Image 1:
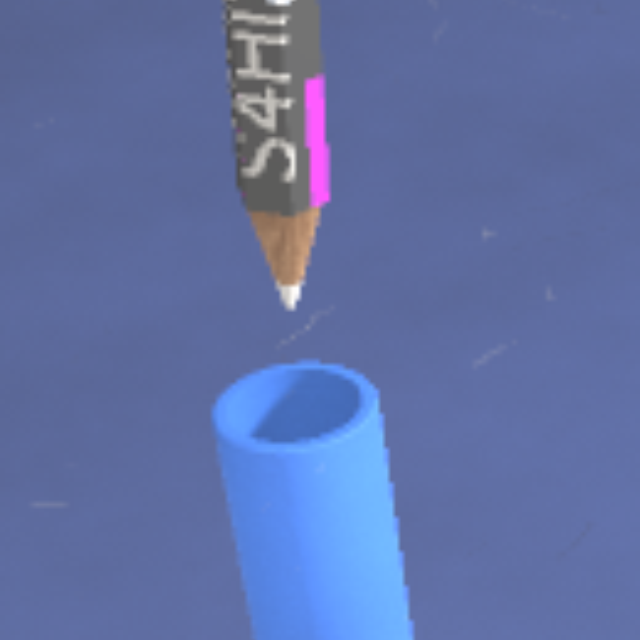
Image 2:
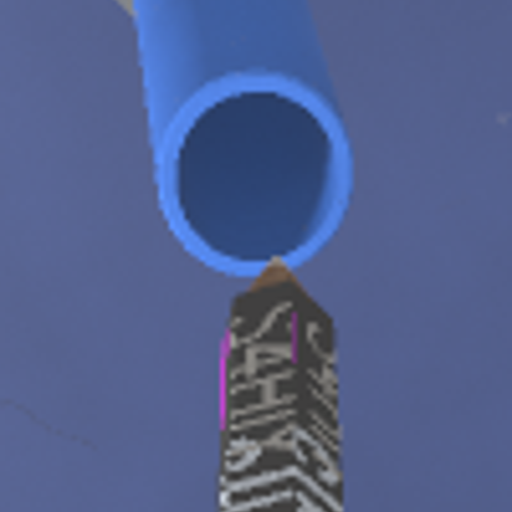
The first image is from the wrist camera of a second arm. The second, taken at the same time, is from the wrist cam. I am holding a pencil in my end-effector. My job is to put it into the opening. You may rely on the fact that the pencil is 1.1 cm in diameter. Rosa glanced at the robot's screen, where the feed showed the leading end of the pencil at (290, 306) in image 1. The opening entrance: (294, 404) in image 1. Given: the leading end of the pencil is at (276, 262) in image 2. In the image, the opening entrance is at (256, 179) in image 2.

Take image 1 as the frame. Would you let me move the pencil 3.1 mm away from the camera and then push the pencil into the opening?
Not yet. That move goes the wrong way. Swing the pencil's rear end 4.9° left and 2.1° away from the camera, pivoting on its leading end. Shift the pencil 3.1 mm towards the camera. Then guide it straight in.
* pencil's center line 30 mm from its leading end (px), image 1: (274, 67)
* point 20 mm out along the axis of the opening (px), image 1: (269, 255)
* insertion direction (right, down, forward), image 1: [0.05, 0.74, 0.67]
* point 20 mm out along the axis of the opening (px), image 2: (275, 266)
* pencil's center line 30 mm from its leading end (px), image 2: (278, 421)
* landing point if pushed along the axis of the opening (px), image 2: (265, 212)
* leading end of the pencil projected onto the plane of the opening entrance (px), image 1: (304, 389)
